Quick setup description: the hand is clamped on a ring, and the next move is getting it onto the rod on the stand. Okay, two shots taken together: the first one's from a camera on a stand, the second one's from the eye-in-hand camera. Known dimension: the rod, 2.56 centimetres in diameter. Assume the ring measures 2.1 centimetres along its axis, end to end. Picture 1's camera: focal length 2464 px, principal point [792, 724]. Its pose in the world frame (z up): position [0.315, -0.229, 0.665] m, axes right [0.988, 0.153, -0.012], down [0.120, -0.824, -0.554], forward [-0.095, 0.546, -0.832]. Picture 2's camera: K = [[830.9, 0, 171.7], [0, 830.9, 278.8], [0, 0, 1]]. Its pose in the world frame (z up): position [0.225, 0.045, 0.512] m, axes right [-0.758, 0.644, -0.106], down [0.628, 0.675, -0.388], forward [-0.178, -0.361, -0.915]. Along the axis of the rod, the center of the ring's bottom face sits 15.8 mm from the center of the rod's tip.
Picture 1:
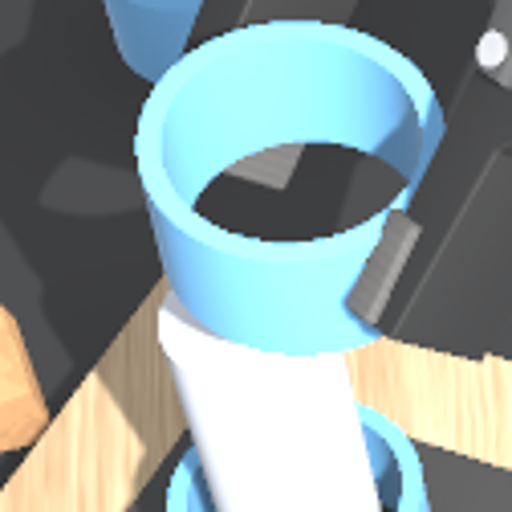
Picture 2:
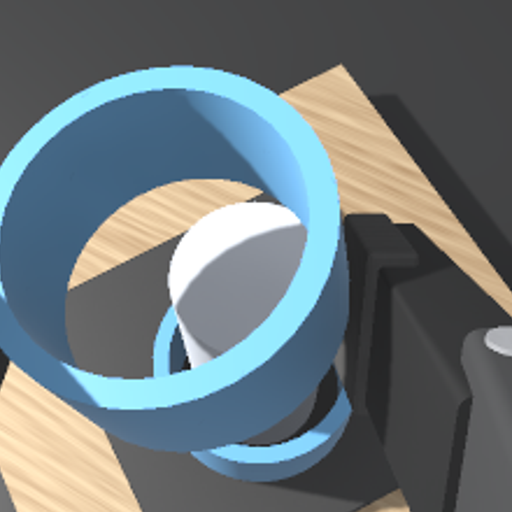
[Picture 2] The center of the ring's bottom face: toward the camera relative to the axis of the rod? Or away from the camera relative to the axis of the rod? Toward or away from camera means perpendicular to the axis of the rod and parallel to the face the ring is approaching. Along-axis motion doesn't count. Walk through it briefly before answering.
Picture 2: lower end at [190, 295], rod at [252, 276]
Picture 1: lower end at [307, 237], rod at [244, 314]
Let g be the gap along the axis, d the offset away from picture 2's camera, and s the offset to the right in picture 2
s ≈ -9.0 mm
In picture 2 it looks -2.1 mm out along the axis: 0.39 g + 0.92 d + 0.08 s = -2.1
In picture 1 it looks 8.2 mm out along the axis: 0.7 g - 0.33 d + 0.63 s = 8.2
Solving: g = 15.9 mm, d = -8.3 mm
Final answer: Toward

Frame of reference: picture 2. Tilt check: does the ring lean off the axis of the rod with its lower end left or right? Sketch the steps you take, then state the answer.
Lower end at [190, 295]
20 mm back along its center line: [149, 228]
If it were straight, that would be at [174, 227]
The difference has a component of 25.1 px left
At about 9.12 px/mm, that's 25.1 / 9.12 = 2.8 mm
Its tail end leans asin(2.8 / 20) = 8° that way, so its lower end points right
Final answer: Right
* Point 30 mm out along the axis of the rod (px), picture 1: [201, 163]
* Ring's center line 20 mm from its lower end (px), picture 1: [292, 144]
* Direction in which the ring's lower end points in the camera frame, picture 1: [-0.07, 0.46, 0.89]
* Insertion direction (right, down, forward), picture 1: [0.01, 0.55, 0.83]
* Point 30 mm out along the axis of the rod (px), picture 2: [248, 177]
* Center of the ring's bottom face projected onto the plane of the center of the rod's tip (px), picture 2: [199, 335]
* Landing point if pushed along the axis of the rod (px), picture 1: [326, 315]

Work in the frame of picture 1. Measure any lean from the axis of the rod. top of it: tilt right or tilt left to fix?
left

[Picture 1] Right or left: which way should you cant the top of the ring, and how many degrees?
Left, 3 degrees
